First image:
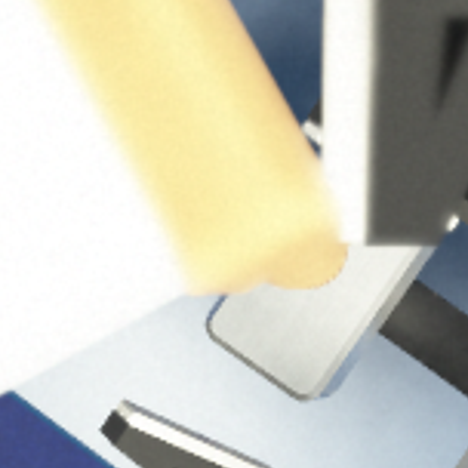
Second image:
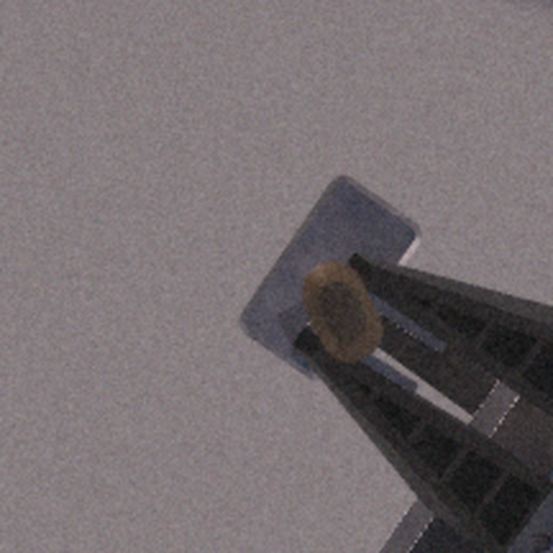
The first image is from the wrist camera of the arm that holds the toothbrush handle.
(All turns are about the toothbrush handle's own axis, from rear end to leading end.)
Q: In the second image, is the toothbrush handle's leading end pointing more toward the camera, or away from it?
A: toward
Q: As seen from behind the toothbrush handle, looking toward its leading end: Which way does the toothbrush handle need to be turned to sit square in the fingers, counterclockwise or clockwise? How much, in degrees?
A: clockwise, 30°
